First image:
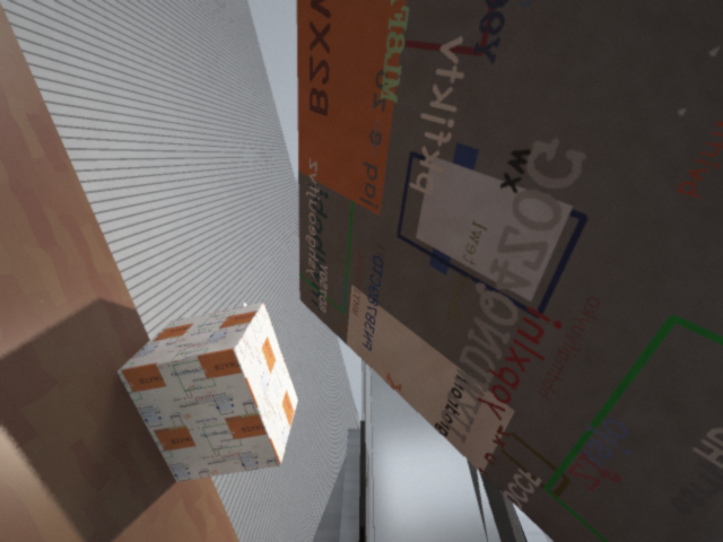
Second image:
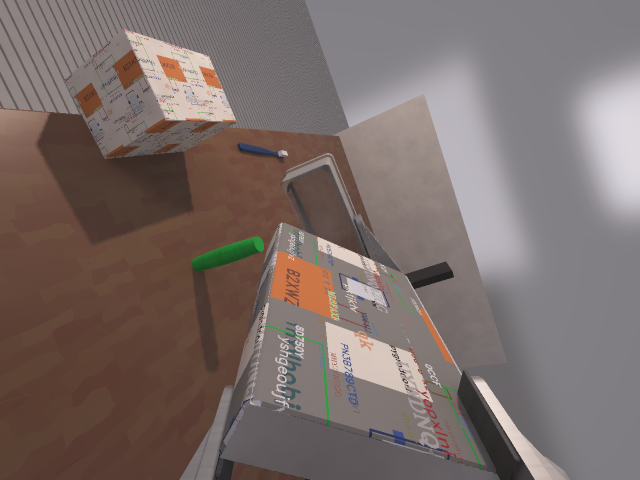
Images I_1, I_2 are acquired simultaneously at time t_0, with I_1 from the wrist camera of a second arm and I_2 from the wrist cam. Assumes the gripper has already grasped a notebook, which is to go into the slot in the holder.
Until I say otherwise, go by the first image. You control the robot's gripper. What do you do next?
Tilt the notebook's back end 6° left, pivoting on its leading end. Twist it 41° clockwise, as seen from its back end. Move the notebook 3 mm left and 7 mm away from the camera. Then push it straight in.
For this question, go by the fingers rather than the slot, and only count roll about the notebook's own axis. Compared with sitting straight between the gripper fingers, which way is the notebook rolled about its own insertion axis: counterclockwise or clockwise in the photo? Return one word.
clockwise
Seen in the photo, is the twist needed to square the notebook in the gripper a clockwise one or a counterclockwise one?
It's a counterclockwise twist.
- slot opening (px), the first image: (424, 416)
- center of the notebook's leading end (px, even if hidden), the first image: (442, 376)
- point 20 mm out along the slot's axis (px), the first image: (430, 363)
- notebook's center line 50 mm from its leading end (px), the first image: (514, 145)
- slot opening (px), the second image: (332, 238)
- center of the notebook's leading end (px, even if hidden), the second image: (337, 264)
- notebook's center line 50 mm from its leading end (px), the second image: (348, 318)
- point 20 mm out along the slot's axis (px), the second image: (331, 252)
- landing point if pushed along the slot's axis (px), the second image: (338, 247)
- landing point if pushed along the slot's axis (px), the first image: (433, 440)
